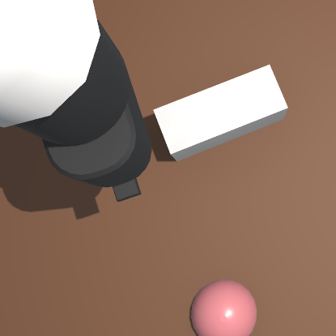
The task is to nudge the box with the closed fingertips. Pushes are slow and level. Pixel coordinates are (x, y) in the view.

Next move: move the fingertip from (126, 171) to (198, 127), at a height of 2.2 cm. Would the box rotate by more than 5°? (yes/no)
no

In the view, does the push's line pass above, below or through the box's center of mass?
Through it

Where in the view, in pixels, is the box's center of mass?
(221, 114)

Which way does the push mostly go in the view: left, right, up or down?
right
